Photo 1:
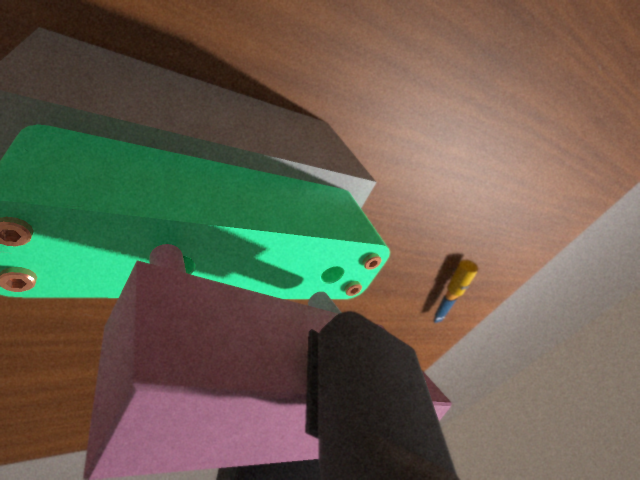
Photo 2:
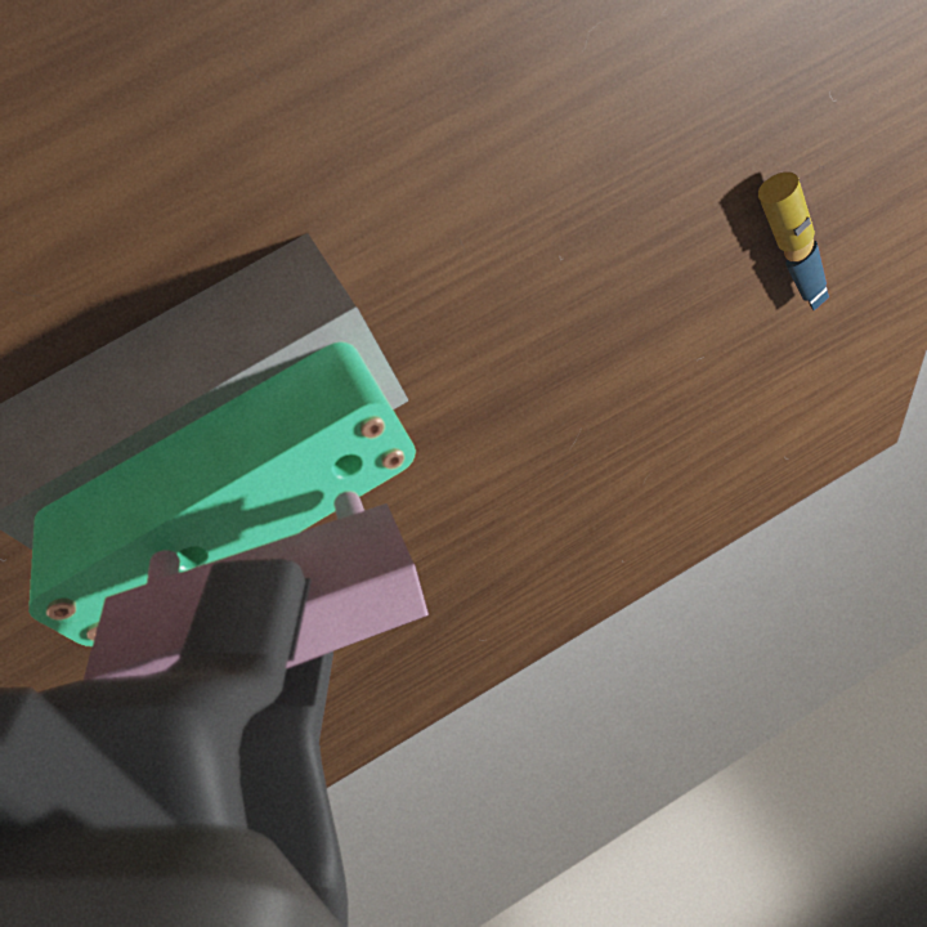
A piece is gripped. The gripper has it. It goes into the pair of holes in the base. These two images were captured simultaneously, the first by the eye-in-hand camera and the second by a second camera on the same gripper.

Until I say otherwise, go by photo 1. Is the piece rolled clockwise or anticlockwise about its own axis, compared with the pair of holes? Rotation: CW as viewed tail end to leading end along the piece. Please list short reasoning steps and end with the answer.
Across its leading end, its midline runs from (247, 290) to (258, 270)
Matched to the pair of holes, that would run from (250, 291) to (256, 270)
So it's rolled about 15° clockwise
Answer: Clockwise

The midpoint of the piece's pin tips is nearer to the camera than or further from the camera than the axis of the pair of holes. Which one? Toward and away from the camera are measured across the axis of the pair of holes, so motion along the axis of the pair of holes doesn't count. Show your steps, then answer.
Photo 1: leading end at (253, 280), pair of holes at (264, 271)
Photo 2: leading end at (258, 530), pair of holes at (270, 511)
Let g be the gap along the axis, d the offset away from photo 1's camera, and s the offset to the right in photo 1
s ≈ -3.1 mm
In photo 1 it looks 1.2 mm out along the axis: 0.76 g + 0.65 d + 0.02 s = 1.2
In photo 2 it looks -3.4 mm across the axis (right is positive): 0.73 d + 0.68 s = -3.4
Solving: g = 3.2 mm, d = -1.8 mm
Answer: Nearer

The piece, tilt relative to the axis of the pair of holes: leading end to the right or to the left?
Left

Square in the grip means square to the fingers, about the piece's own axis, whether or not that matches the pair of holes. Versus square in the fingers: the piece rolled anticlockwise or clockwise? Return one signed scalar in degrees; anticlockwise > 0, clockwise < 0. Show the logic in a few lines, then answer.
Across its leading end, its midline runs from (247, 290) to (258, 270)
Square in the fingers, that would run from (247, 290) to (259, 271)
So it's rolled about 2° anticlockwise
Answer: 2

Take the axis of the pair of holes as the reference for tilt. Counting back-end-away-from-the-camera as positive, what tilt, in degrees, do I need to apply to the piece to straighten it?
14 degrees

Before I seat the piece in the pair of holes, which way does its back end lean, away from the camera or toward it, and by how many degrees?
Toward the camera, by 14 degrees.
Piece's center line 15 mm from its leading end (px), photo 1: (274, 324)
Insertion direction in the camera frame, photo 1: [-0.32, -0.66, 0.68]
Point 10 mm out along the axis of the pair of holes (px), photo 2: (280, 544)
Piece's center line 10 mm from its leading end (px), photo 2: (260, 555)
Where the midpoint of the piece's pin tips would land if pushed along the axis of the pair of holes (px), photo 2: (255, 520)
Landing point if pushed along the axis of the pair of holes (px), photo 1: (250, 270)

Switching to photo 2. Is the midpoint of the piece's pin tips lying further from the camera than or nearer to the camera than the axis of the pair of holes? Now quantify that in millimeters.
1.1 mm further

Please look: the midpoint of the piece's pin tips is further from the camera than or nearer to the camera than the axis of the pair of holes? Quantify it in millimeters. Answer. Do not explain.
1.1 mm further
